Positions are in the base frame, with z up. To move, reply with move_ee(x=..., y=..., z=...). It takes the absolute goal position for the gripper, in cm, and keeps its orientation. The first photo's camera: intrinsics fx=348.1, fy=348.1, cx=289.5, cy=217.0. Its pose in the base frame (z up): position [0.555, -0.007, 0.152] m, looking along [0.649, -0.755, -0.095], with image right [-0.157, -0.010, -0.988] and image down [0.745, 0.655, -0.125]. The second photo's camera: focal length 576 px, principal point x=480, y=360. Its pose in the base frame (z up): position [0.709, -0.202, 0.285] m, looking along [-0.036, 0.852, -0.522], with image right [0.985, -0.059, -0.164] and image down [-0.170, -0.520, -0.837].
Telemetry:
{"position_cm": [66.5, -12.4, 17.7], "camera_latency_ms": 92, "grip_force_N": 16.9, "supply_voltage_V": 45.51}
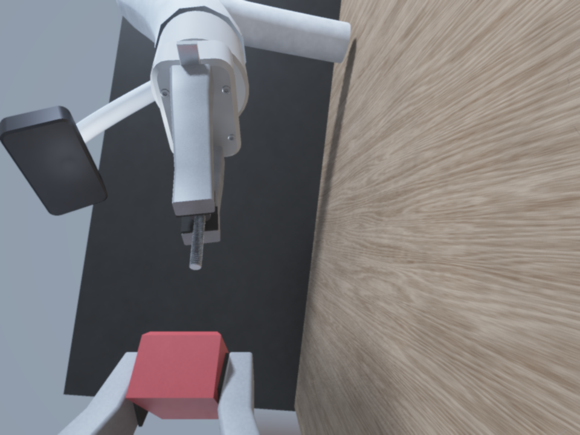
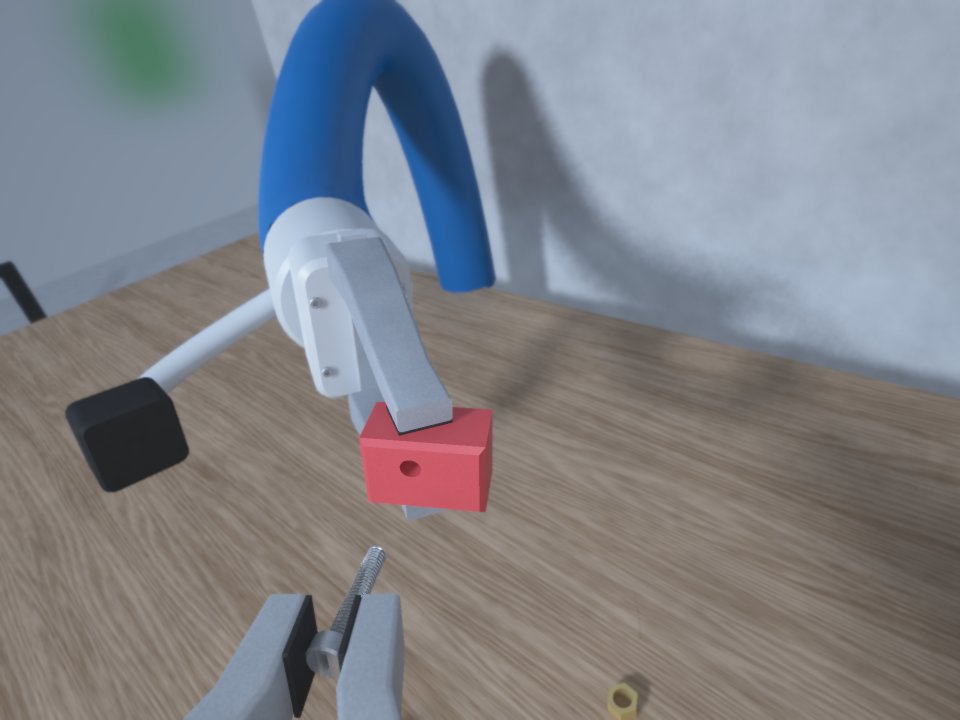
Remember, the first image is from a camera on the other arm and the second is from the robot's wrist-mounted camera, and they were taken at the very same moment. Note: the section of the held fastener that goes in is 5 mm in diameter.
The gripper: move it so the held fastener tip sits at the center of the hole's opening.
move_ee(x=67.2, y=-9.3, z=17.5)

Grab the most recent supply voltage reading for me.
45.51 V
